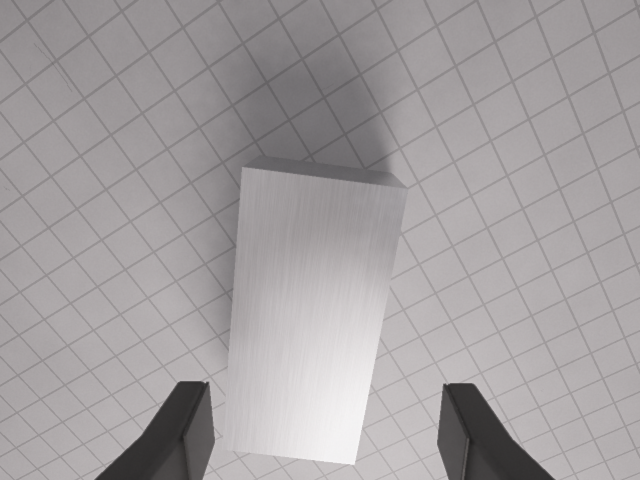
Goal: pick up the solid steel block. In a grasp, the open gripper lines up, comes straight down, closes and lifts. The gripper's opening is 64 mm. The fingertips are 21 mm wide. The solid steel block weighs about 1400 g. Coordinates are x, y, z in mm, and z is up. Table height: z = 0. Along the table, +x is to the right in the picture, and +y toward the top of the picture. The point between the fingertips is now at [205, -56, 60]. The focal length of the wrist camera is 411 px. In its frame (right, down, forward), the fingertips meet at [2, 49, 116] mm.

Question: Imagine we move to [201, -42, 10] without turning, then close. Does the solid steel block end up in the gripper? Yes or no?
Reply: Yes

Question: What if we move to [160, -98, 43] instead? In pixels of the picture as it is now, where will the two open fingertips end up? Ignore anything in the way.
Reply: [106, 475] and [287, 477]

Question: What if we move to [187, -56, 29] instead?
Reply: [182, 351] and [363, 352]

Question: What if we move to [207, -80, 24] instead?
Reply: [246, 397] and [413, 398]

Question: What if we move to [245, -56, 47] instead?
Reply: [351, 384] and [558, 385]

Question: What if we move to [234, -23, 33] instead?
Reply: [316, 268] and [519, 269]

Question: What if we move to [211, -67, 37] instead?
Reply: [249, 390] and [437, 392]

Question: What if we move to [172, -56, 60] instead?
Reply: [95, 411] and [320, 412]
